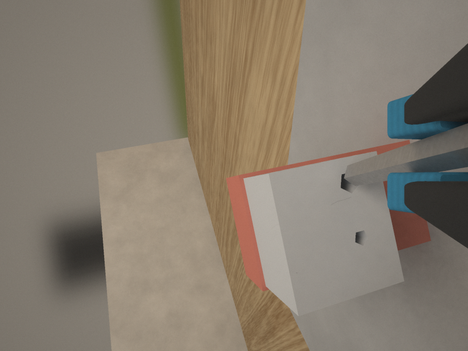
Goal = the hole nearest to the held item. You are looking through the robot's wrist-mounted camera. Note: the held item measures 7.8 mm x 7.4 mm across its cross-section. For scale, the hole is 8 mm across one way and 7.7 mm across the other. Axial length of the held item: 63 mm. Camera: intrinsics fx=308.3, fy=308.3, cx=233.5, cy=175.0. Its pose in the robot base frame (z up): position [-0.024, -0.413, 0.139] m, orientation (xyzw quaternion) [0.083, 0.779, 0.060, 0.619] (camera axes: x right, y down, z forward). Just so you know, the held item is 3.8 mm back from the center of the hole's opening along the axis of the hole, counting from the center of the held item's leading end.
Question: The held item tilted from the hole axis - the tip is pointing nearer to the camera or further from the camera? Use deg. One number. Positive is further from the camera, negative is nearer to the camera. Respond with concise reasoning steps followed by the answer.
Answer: If it were straight, the held item would be seen about 34° from end-on
It's seen about 24° from end-on
Its tail end leans 34 - 24 = 10° nearer to the camera, so its tip points further from the camera
Answer: 10

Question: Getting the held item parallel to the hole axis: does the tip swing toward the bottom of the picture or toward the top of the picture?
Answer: Up

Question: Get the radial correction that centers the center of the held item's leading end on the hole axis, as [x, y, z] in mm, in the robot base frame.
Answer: [0.0, 2.6, 0.1]

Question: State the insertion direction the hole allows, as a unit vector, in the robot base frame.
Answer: [1.00, 0.00, 0.00]

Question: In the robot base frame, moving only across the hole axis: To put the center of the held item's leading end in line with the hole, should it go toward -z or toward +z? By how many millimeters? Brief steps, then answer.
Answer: Move toward the bottom of the picture ≈ 2.6 mm, along [0.00, 0.99, 0.13]
Move further from the camera ≈ 0.2 mm, along [0.00, 0.13, -0.99]
z: 2.6 × 0.13 + 0.2 × -0.99 = 0.1 mm
Answer: +z, 0.1 mm

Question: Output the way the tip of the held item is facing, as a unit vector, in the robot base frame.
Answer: [0.98, 0.09, -0.18]

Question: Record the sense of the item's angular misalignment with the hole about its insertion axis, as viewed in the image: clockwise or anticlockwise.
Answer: clockwise

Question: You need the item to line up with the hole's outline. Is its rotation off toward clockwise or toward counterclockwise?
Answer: It's off toward clockwise.

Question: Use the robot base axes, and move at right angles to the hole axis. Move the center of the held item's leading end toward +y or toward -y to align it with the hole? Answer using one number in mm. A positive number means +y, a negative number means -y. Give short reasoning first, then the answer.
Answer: Move toward the bottom of the picture ≈ 2.6 mm, along [0.00, 0.99, 0.13]
Move further from the camera ≈ 0.2 mm, along [0.00, 0.13, -0.99]
y: 2.6 × 0.99 + 0.2 × 0.13 = 2.6 mm
Answer: 2.6

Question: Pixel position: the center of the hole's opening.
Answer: (349, 182)

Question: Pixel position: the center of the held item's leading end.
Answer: (354, 174)

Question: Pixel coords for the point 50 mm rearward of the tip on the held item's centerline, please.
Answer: (461, 146)

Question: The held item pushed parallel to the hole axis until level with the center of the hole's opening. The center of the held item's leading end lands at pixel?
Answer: (348, 175)
